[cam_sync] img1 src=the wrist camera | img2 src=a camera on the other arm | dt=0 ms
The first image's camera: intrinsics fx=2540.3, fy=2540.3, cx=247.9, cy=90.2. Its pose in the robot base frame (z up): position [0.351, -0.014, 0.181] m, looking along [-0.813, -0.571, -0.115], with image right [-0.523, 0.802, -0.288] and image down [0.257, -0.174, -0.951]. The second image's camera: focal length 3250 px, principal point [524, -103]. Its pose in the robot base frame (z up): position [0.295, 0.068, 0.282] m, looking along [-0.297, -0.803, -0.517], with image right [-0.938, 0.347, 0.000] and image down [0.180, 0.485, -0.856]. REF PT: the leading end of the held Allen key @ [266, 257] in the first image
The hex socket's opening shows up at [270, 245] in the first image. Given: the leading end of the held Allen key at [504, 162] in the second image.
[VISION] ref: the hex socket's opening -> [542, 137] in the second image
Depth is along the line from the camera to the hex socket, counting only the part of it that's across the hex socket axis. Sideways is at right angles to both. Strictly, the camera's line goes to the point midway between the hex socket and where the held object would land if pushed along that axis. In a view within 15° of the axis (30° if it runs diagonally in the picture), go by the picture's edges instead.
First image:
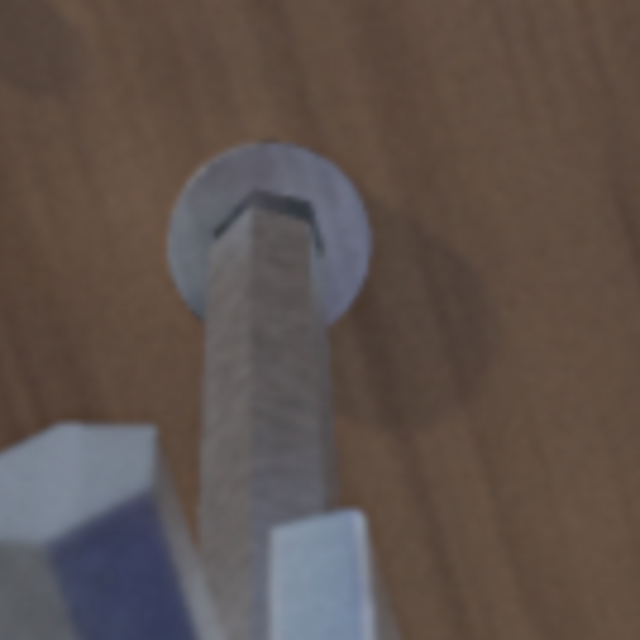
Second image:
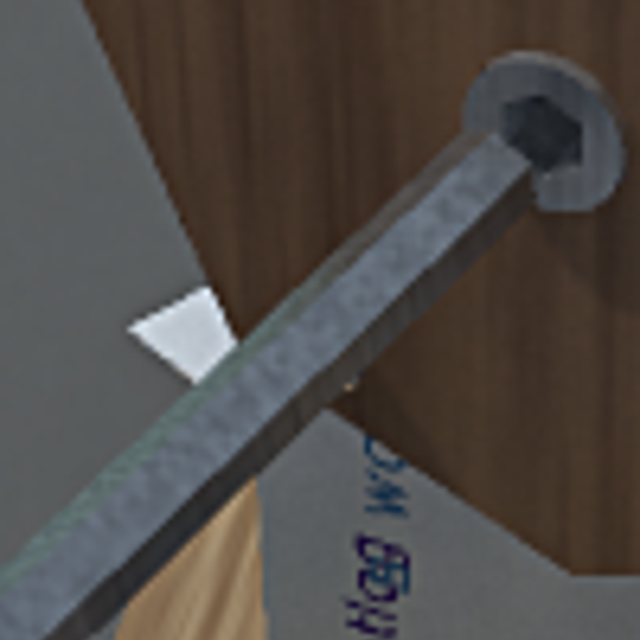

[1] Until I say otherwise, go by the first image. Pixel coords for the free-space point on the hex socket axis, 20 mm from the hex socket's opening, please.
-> [342, 294]

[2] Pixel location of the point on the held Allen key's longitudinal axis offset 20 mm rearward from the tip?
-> [269, 418]

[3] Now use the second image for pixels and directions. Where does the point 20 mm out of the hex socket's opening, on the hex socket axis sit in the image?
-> [403, 303]

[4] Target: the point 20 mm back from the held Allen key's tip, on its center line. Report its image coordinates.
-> [303, 355]

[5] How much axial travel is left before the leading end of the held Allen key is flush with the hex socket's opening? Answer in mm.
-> 3.8 mm

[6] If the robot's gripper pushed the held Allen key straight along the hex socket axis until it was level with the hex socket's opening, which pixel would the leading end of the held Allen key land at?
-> [529, 132]

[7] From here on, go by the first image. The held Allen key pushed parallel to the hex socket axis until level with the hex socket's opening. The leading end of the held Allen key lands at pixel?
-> [254, 249]

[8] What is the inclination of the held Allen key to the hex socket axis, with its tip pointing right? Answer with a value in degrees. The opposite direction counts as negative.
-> +10

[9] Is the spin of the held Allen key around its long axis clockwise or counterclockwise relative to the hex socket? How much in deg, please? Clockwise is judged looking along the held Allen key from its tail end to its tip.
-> 0 degrees

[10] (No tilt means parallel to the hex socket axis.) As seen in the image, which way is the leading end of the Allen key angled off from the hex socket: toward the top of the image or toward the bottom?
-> top

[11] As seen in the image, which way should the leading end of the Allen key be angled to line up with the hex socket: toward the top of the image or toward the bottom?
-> bottom
